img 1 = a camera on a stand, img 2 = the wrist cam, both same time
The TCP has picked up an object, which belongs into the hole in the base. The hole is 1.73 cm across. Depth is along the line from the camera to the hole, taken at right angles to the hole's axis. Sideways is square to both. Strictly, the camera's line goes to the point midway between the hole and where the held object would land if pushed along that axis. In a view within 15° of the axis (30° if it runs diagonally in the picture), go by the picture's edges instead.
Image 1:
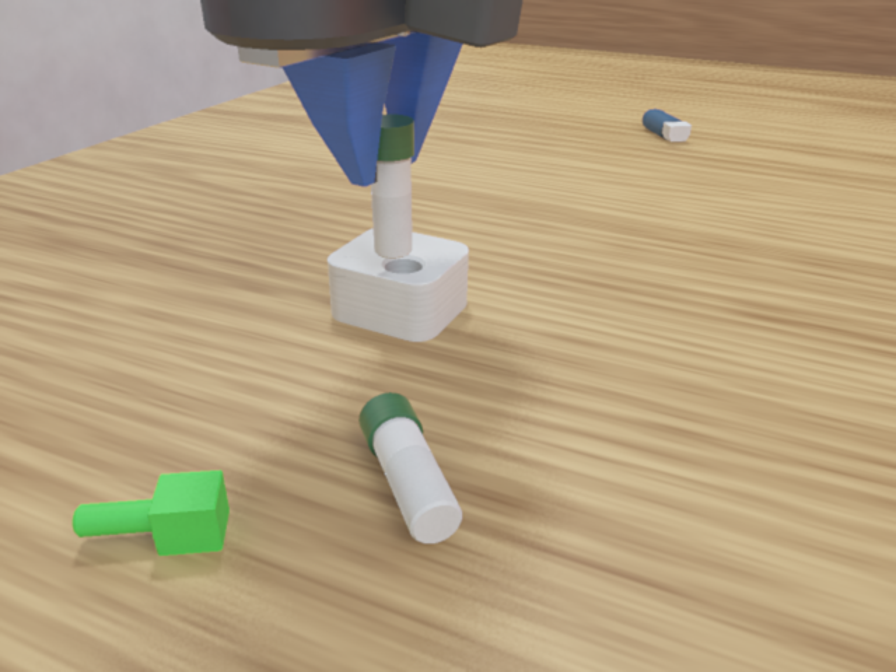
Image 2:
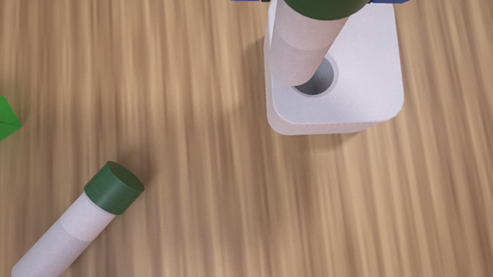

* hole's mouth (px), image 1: (403, 264)
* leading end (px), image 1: (393, 251)
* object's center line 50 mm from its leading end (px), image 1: (389, 136)
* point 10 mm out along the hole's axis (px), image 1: (403, 243)
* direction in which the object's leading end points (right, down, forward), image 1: [-0.01, 0.85, 0.52]
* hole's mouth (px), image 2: (312, 72)
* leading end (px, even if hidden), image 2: (292, 63)
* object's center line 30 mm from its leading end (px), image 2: (310, 12)
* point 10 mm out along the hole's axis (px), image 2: (319, 61)
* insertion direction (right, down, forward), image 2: [0.01, 0.13, 0.99]
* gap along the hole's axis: 10.2 mm
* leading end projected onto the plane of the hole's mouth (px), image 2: (287, 74)
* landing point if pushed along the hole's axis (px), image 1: (393, 272)

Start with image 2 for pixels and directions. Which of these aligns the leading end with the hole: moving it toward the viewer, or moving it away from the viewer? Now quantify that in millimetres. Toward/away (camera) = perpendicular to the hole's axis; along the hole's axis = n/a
away, 5.4 mm

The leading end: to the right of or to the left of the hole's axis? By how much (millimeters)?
left, 8.0 mm

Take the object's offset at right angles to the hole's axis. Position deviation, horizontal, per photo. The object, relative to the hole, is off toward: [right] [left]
Left

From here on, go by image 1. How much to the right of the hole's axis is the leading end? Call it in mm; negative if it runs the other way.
-4.4

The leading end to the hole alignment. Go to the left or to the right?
right

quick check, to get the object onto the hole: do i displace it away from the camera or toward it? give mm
away from the camera, 8.6 mm

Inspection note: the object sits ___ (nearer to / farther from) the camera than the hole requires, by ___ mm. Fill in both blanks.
Nearer to, 8.6 mm
